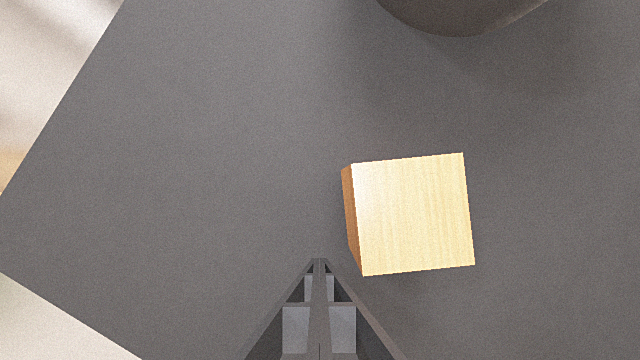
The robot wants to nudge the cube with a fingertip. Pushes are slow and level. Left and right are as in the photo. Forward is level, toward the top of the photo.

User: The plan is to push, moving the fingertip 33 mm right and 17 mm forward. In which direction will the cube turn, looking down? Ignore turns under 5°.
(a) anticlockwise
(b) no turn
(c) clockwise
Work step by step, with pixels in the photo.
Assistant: The push goes from [319, 265] to [376, 235].
In the photo, it goes mostly right.
The center of mass is at [394, 208]. Projected to the push's height, it's at [389, 206].
The push's line passes below the center of mass.
Pushing right, below the center of mass, turns it counterclockwise.
Answer: a

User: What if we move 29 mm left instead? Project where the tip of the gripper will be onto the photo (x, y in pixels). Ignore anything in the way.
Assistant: [268, 265]

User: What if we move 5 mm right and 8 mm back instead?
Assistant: [327, 279]

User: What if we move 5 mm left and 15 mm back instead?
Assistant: [310, 290]

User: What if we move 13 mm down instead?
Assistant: [319, 257]

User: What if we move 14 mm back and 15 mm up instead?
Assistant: [319, 304]

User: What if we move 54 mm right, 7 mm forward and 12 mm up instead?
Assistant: [421, 260]
